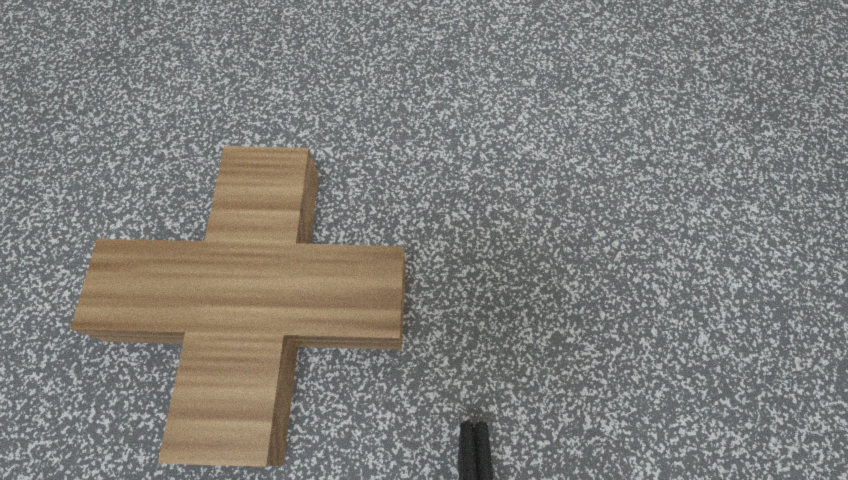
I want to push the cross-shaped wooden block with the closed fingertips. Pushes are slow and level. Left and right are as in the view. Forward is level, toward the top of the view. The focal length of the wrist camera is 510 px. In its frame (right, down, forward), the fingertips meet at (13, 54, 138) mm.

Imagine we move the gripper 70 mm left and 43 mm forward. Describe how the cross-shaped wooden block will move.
It slides along with almost no turn.

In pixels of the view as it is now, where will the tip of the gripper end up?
(235, 286)

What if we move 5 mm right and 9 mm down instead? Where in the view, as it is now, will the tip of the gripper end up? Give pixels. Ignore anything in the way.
(488, 439)
